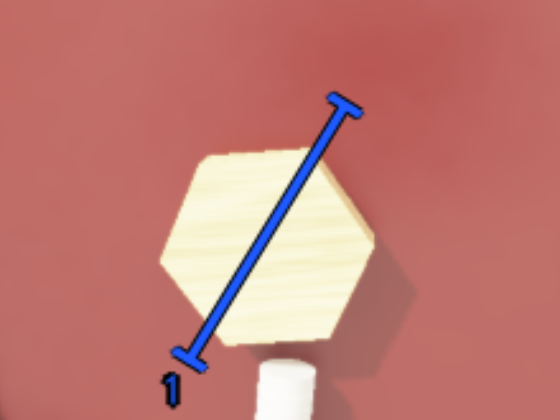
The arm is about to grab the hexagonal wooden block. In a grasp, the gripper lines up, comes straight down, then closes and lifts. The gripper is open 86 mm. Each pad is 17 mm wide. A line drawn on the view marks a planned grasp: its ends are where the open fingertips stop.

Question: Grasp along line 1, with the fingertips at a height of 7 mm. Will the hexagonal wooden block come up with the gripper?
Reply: Yes.
